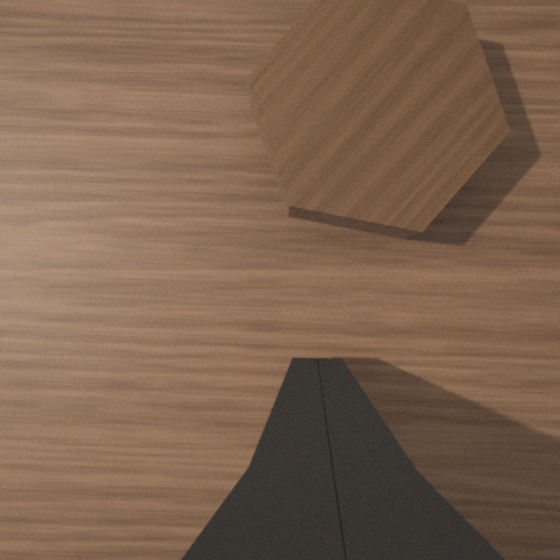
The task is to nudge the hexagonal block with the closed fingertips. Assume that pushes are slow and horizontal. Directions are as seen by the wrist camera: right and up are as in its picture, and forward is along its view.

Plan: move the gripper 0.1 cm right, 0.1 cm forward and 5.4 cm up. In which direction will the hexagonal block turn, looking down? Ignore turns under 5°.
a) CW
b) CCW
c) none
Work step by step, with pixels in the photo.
The push goes from (315, 373) to (319, 163).
In the photo, it goes mostly up.
The center of mass is at (370, 117).
The push's line passes left of the center of mass.
Pushing up, left of the center of mass, turns it clockwise.
Answer: a
